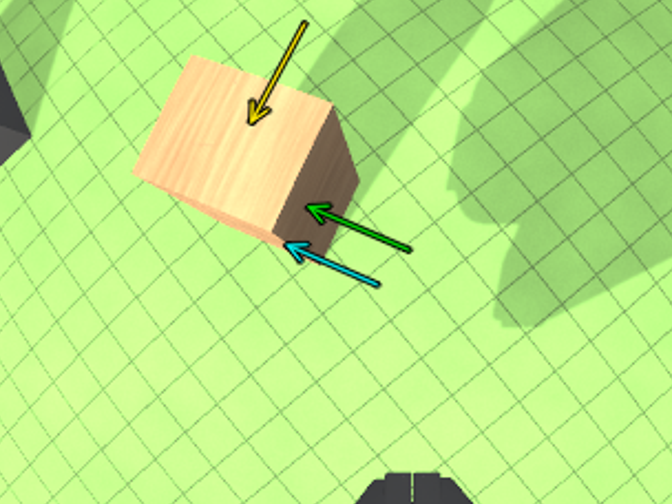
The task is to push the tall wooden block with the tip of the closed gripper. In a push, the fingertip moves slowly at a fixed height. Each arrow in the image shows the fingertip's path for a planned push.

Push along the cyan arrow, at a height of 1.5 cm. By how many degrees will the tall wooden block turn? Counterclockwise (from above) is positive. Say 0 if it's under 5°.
-34
